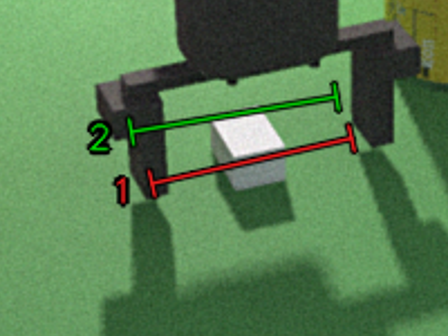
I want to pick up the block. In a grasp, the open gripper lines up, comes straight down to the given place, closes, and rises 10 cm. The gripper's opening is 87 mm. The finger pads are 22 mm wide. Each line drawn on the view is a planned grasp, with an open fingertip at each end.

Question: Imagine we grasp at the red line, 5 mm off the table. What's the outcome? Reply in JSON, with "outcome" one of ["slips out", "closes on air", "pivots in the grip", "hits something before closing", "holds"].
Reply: {"outcome": "holds"}
